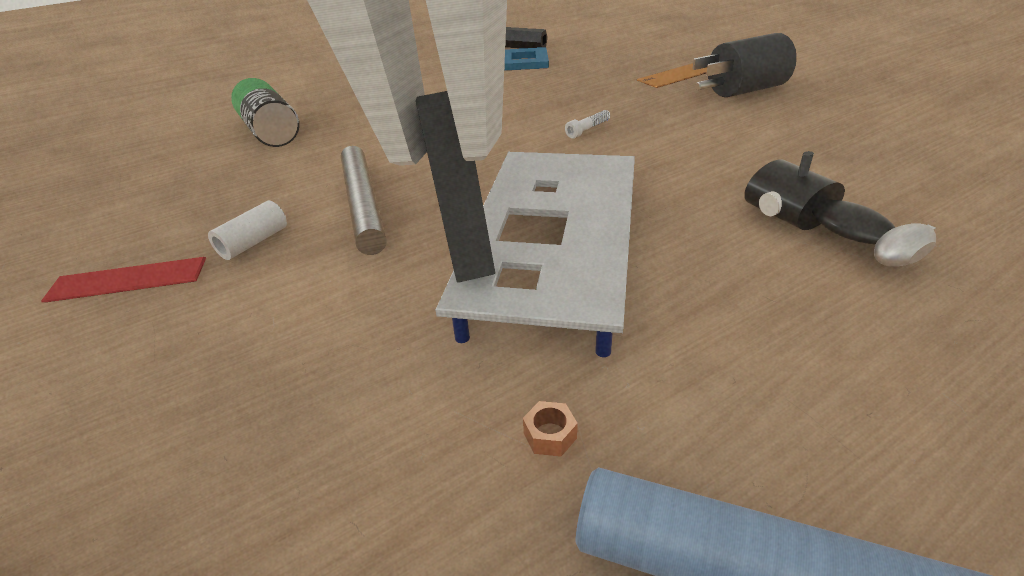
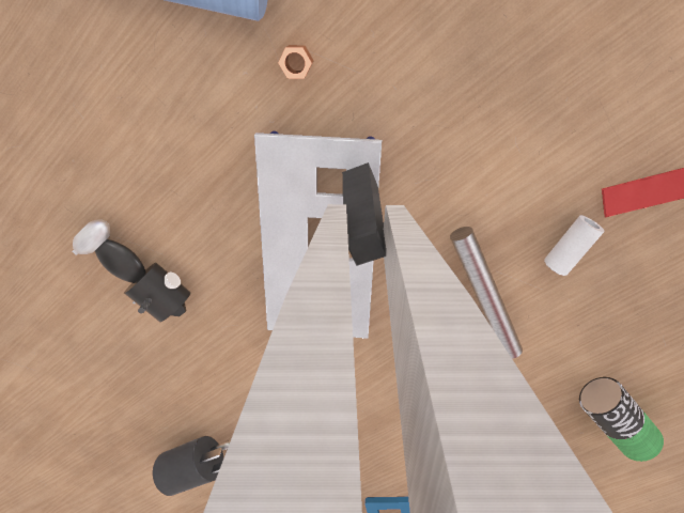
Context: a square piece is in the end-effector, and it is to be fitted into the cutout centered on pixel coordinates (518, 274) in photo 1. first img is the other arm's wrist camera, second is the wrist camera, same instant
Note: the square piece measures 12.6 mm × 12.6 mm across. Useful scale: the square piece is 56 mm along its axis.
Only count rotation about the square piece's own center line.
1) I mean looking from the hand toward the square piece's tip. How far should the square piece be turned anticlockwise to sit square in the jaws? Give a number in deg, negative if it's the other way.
-23
